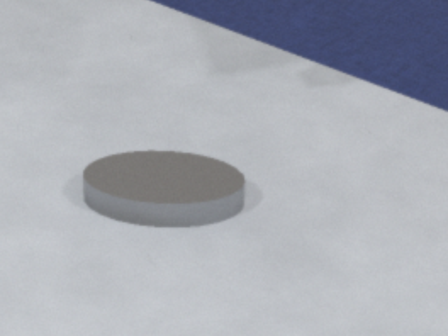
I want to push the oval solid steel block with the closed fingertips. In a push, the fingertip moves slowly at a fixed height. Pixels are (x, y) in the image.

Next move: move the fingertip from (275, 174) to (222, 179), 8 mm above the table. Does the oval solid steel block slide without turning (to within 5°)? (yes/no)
yes
